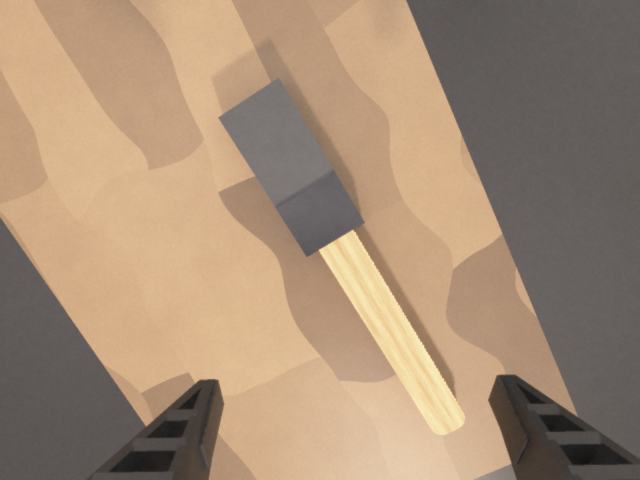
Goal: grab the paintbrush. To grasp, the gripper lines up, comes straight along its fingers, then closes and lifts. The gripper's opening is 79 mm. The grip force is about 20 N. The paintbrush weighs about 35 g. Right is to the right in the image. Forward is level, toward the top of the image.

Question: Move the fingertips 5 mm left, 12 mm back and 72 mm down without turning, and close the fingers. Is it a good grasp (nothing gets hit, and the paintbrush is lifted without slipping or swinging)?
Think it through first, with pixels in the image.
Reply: Open fingertips: (249, 325) and (413, 322)
Their height above the table: 9 mm
Way in: a finger hits the paintbrush at (418, 338).
Answer: No

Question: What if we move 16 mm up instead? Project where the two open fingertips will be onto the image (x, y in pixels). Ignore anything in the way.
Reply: (206, 429) and (519, 424)

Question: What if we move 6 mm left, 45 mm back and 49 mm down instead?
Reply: (240, 416) and (419, 413)

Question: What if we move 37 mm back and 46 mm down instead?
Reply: (252, 405) and (436, 402)
